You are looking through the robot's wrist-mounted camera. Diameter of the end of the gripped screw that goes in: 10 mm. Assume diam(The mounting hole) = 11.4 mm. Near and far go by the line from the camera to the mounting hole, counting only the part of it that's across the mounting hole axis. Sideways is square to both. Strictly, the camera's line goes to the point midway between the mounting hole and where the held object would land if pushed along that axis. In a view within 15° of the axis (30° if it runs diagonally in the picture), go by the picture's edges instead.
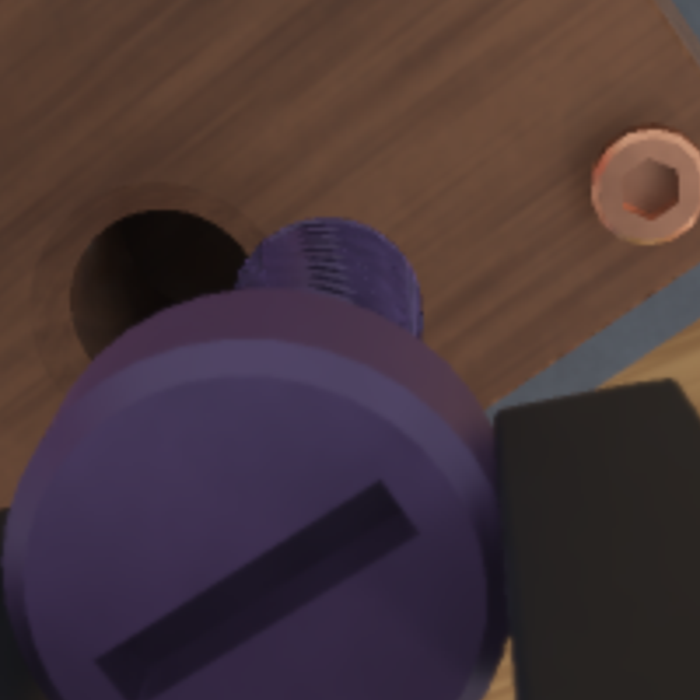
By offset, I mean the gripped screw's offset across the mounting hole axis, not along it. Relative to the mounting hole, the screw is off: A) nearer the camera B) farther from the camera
A
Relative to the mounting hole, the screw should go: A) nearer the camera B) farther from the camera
B
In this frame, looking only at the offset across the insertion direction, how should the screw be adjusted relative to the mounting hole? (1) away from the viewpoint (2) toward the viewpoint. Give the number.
1
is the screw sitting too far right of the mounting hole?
yes
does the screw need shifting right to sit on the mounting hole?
no
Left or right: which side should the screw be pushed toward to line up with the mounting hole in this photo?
left
